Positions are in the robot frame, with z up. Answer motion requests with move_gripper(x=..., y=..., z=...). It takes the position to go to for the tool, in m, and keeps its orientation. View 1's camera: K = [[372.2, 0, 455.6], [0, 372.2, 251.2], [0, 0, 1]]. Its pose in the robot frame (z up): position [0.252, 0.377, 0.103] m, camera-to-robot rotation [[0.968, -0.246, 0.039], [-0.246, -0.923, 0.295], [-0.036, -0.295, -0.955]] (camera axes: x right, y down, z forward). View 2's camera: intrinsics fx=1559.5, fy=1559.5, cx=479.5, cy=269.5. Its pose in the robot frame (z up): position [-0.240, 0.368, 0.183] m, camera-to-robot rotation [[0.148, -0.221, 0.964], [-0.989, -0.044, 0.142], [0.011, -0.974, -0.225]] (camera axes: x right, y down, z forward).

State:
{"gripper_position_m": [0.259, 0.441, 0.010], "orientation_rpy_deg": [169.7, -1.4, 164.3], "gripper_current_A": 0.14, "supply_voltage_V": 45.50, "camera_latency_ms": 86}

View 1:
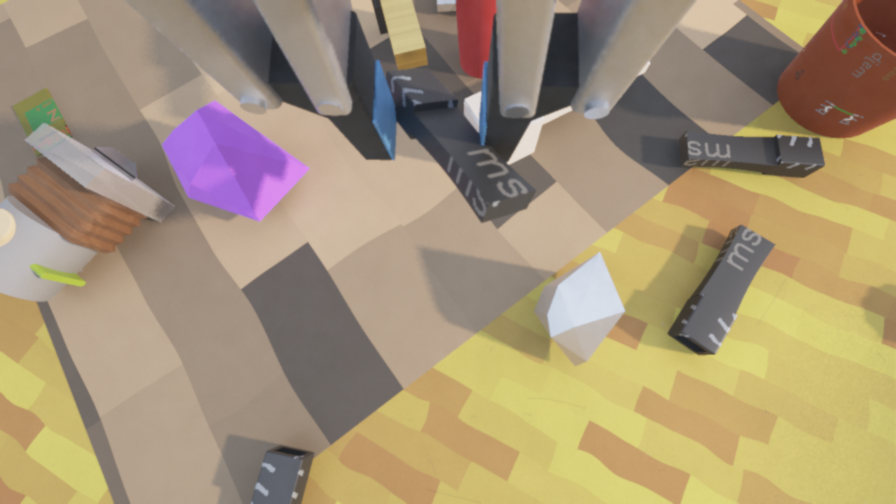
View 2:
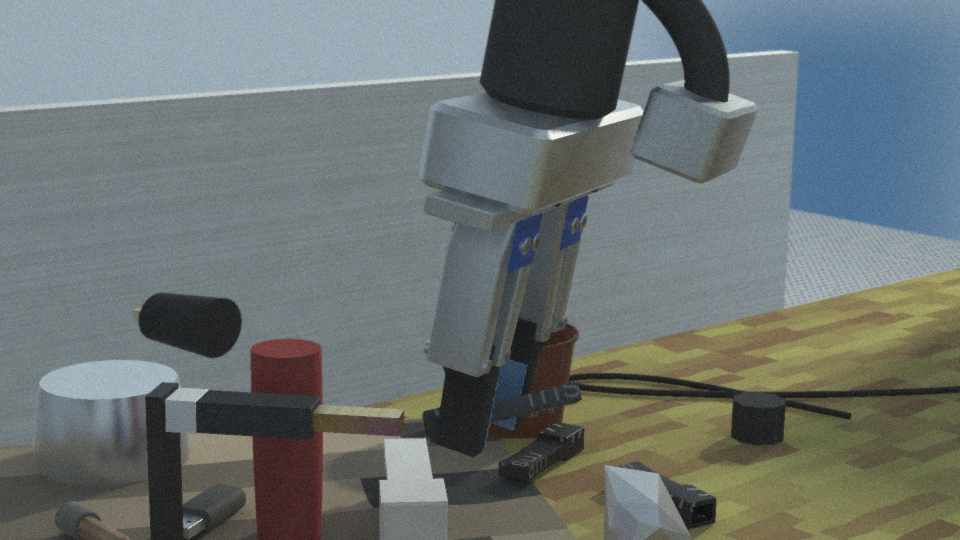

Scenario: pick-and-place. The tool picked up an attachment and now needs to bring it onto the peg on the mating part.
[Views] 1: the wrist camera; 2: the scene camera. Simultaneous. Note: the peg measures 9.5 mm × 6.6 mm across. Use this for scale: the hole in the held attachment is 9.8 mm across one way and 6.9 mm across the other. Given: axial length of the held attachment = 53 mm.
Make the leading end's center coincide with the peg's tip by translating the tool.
move_gripper(x=0.263, y=0.450, z=0.010)
